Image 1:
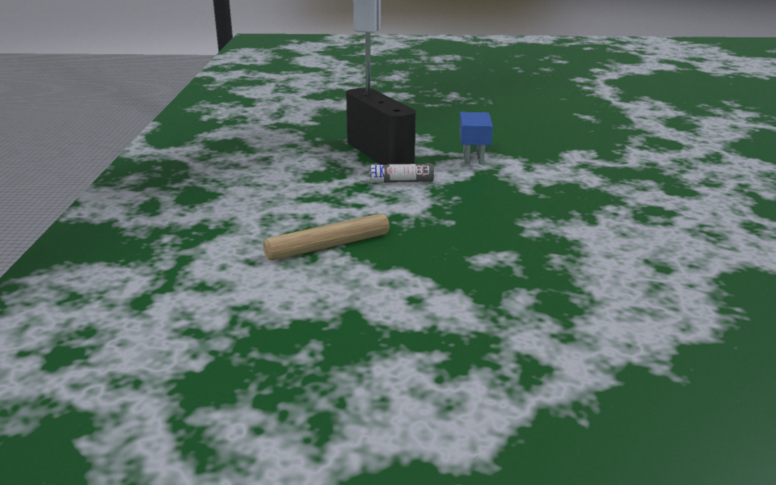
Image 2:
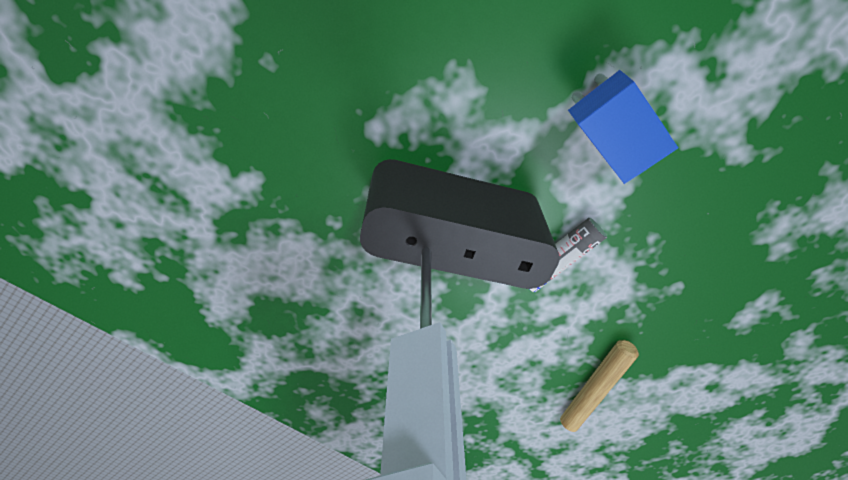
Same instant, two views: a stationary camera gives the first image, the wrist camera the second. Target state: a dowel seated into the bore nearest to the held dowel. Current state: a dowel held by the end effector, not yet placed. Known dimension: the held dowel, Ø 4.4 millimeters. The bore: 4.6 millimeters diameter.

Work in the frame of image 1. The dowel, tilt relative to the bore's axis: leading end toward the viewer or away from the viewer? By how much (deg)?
Toward, 1 deg

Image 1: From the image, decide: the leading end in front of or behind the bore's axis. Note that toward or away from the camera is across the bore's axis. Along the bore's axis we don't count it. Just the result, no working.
In front

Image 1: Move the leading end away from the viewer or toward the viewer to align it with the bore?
Away

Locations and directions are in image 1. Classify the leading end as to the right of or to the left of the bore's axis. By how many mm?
Right, 1.7 mm

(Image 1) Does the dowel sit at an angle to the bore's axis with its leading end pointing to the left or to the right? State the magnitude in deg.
0 deg
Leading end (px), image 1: [368, 96]
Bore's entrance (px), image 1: [366, 94]
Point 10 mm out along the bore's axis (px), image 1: [366, 83]
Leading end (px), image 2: [426, 248]
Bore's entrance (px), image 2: [411, 241]
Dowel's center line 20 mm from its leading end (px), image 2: [426, 276]
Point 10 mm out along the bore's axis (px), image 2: [411, 254]
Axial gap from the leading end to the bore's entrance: 0.2 mm
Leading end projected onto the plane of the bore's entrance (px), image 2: [426, 248]
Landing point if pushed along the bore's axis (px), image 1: [368, 96]
